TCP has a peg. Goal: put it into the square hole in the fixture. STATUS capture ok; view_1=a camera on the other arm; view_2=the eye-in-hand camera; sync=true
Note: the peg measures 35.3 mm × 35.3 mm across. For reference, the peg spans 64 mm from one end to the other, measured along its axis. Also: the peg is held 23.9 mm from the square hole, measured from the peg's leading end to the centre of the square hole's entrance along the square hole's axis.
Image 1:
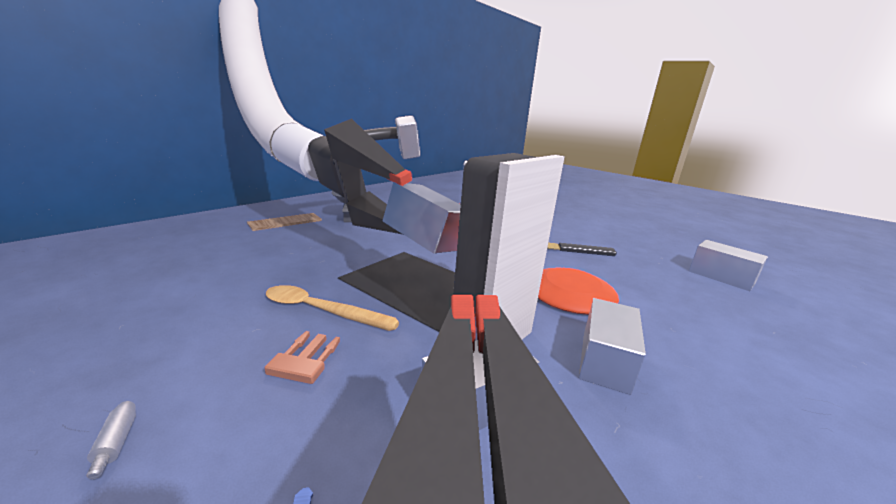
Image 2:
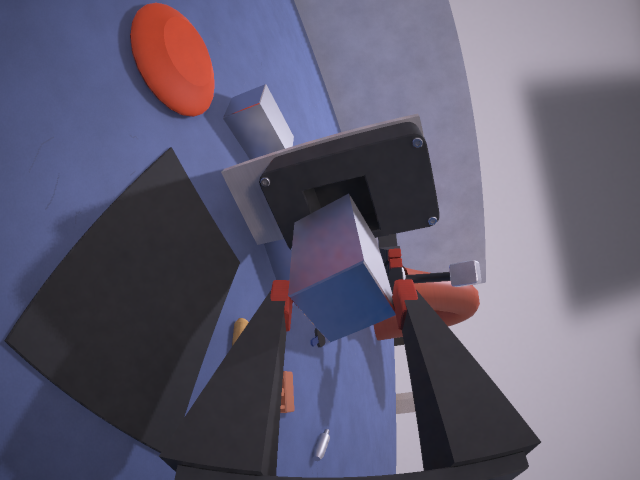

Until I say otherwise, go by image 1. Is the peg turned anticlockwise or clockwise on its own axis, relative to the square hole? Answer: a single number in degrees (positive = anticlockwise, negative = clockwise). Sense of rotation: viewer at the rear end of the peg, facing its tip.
11.9

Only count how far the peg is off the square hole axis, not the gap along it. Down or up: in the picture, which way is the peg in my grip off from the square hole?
down

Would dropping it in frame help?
No

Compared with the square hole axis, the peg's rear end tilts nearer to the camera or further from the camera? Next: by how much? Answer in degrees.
3.7° nearer

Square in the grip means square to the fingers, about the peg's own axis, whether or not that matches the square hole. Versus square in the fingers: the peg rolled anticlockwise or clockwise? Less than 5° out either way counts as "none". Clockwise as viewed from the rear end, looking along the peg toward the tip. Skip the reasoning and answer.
anticlockwise

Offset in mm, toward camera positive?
-1.3 mm

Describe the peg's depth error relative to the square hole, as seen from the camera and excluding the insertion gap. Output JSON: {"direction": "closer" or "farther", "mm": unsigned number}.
{"direction": "farther", "mm": 1.3}

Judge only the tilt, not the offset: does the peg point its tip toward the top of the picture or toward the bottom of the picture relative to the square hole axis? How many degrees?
7.9° down
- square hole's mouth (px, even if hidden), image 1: [479, 239]
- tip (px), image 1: [455, 232]
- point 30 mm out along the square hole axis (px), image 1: [449, 228]
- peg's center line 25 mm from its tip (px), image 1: [433, 219]
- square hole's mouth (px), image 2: [342, 210]
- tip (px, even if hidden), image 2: [336, 230]
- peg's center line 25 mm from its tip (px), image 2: [339, 255]
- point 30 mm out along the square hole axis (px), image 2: [338, 236]
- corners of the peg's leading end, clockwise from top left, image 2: [296, 222], [348, 194], [374, 239], [325, 263]
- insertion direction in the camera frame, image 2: [0.12, -0.58, 0.81]
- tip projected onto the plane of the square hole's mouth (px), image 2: [339, 210]
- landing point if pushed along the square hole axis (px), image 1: [479, 241]

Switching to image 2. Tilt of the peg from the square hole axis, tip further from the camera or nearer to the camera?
further

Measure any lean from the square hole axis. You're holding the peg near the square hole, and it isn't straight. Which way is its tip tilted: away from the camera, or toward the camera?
away
